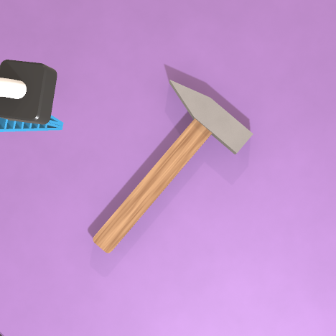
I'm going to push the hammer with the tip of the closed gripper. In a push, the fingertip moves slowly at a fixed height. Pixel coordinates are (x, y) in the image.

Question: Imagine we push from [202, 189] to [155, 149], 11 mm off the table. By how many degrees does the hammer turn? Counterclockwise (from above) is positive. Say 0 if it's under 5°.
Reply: -36
